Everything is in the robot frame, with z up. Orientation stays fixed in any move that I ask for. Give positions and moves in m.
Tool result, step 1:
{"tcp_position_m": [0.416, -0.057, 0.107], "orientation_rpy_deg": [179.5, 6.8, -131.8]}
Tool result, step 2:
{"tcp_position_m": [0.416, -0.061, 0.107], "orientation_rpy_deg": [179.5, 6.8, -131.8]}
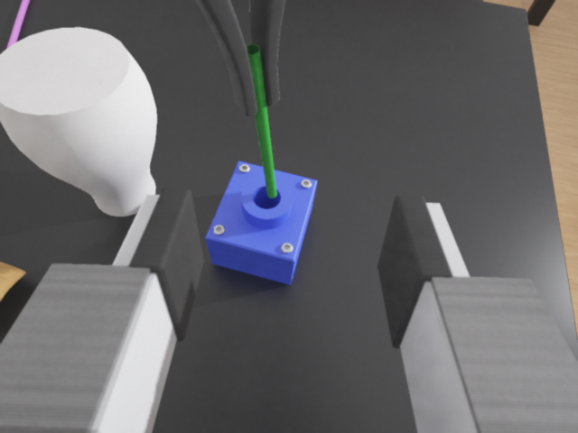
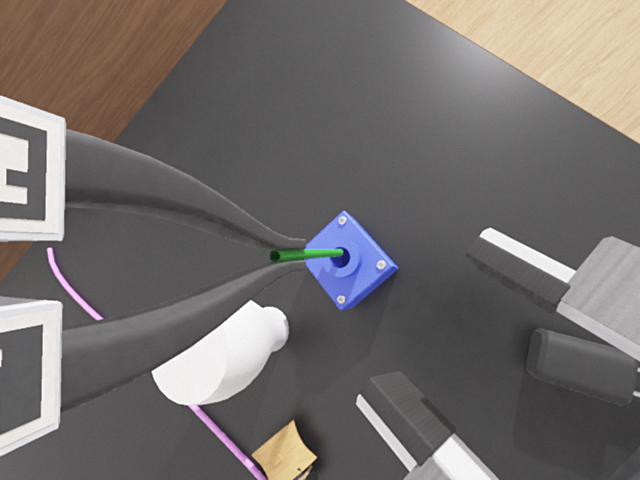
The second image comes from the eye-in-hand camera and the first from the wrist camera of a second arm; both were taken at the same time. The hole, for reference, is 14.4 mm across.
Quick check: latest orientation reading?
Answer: [179.5, 6.8, -131.8]
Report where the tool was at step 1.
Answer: [0.416, -0.057, 0.107]
